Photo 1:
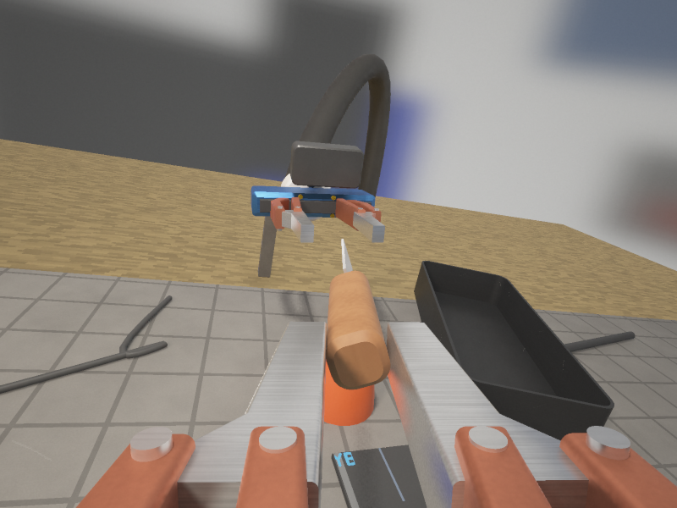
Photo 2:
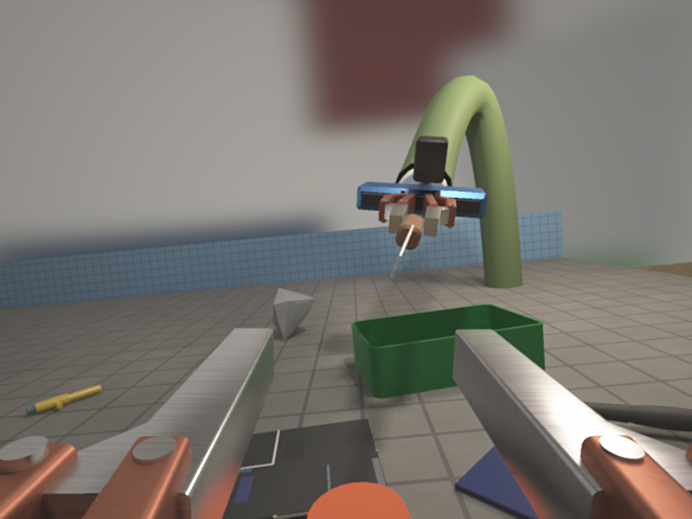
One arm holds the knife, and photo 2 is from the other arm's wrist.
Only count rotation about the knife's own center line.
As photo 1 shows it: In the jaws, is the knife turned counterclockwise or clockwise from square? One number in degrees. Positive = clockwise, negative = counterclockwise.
-17
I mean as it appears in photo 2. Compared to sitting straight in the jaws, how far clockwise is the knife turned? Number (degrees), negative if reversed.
17
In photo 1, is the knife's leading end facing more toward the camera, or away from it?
Away
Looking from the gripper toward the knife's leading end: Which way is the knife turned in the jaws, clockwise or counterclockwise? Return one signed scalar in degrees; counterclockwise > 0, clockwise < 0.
17
